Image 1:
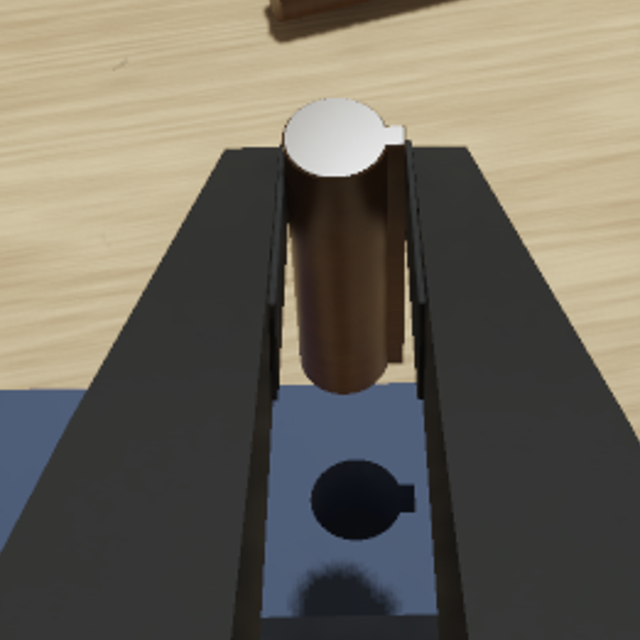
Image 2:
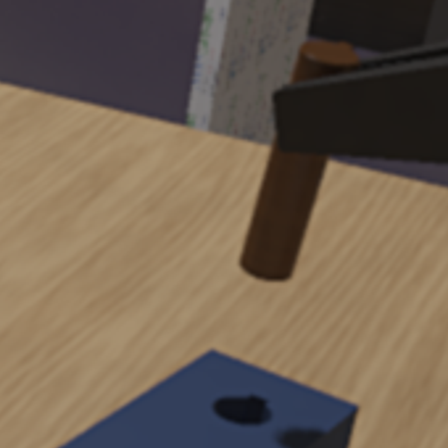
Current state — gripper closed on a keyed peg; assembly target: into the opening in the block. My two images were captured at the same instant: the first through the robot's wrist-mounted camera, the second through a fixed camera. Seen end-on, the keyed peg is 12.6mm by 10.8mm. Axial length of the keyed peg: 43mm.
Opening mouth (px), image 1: [356, 499]
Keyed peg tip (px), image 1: [344, 356]
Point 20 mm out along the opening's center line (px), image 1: [355, 413]
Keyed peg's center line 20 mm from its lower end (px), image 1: [340, 262]
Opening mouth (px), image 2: [242, 410]
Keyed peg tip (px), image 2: [265, 269]
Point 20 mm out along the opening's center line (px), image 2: [260, 321]
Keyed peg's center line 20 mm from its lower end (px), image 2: [294, 172]
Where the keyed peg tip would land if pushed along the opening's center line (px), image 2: [236, 411]
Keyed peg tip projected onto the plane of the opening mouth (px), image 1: [347, 494]
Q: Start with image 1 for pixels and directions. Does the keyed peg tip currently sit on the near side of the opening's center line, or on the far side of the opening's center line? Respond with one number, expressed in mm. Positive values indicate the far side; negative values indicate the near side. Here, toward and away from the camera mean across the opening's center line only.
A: 0.7
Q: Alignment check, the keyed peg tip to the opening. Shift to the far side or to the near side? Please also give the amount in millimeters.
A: Near side, 0.7 mm
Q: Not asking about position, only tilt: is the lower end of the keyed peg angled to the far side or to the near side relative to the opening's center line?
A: Far side
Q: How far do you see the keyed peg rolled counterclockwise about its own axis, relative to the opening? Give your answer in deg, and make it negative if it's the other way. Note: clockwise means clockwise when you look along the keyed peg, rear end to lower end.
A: 0
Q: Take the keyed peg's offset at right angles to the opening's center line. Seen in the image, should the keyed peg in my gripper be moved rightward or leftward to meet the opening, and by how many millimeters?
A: Rightward, 1.3 mm
